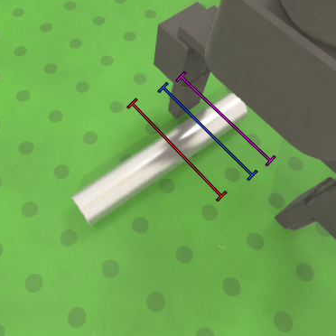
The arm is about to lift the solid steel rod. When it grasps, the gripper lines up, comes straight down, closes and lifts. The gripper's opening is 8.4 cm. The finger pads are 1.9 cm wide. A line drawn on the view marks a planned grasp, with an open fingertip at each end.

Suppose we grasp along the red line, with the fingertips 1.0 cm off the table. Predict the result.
It's held firmly, and lifts cleanly.
